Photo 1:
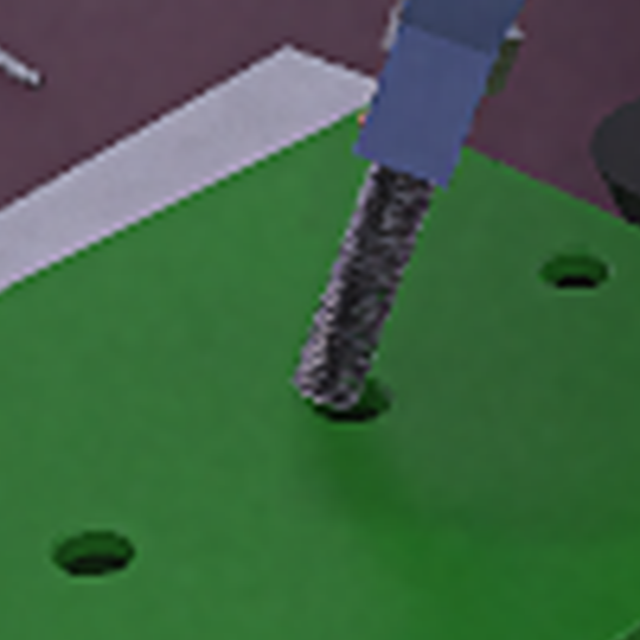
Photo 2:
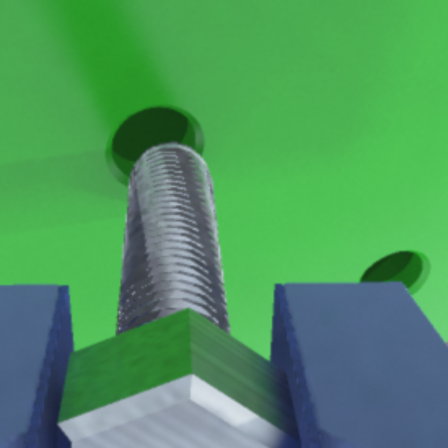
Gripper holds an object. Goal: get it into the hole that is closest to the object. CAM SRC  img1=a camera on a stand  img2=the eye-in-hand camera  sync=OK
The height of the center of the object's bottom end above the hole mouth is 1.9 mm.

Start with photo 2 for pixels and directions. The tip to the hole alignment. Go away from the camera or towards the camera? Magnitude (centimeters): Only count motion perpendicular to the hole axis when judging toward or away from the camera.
Towards, 0.38 cm
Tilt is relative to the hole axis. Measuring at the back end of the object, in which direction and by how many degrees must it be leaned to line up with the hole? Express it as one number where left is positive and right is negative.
-6.5°
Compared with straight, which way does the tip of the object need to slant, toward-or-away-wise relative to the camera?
Toward the camera
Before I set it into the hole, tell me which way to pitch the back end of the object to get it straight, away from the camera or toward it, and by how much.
Away from the camera by 22.2°
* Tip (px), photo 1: (324, 391)
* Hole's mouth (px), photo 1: (350, 398)
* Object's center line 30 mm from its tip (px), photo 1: (394, 199)
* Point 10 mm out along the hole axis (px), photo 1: (348, 337)
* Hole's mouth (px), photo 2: (155, 149)
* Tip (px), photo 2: (171, 182)
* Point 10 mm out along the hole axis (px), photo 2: (174, 204)
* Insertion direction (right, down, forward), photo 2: [-0.25, -0.79, 0.56]
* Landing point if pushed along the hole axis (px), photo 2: (167, 172)
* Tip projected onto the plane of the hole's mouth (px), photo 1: (324, 403)
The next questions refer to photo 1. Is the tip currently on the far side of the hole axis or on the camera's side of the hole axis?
Camera's side
